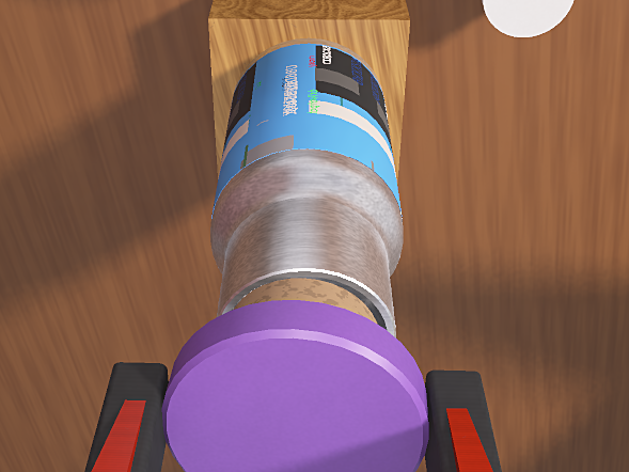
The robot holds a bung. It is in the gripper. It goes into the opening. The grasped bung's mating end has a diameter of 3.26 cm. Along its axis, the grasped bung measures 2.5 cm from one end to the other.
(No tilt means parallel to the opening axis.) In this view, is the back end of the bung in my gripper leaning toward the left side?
Yes

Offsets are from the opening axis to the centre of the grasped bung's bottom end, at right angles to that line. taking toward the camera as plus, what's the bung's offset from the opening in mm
+4.0 mm

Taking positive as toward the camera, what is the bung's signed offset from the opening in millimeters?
+4.0 mm
